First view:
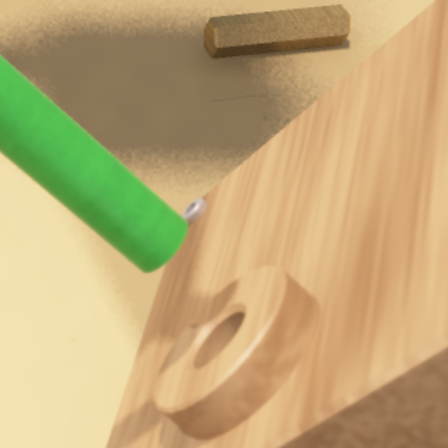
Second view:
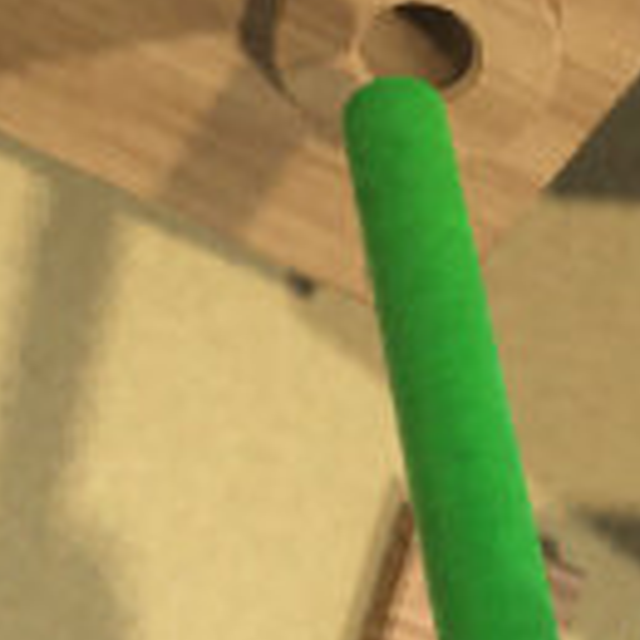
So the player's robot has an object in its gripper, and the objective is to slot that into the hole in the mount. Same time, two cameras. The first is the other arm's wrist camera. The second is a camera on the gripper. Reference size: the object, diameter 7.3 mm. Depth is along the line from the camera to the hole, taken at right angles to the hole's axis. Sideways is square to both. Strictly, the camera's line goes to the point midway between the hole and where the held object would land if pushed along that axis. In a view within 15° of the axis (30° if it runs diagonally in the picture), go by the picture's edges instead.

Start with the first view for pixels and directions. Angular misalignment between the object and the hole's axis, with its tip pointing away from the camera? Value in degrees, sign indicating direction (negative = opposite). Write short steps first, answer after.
If it were straight, the object would be seen about 74° from end-on
It's seen about 65° from end-on
Its rear end leans 74 - 65 = 9° closer to the camera, so its tip points farther from the camera
Answer: 9
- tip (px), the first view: (163, 245)
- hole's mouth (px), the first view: (215, 336)
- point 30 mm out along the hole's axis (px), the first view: (13, 163)
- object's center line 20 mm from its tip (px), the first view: (30, 131)
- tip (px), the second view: (393, 118)
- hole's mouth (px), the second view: (416, 56)
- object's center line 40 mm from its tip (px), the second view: (479, 548)
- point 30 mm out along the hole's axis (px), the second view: (403, 351)
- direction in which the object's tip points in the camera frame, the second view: [-0.16, -0.80, 0.57]
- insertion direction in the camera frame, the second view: [0.00, -0.81, 0.58]
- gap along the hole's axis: 11.3 mm
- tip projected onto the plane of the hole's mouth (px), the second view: (398, 12)
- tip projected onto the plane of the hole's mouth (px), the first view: (235, 308)
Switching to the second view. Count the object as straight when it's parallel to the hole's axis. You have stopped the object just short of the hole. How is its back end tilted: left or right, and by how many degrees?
Right, 9°
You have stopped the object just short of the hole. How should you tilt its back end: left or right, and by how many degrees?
Left, 9°
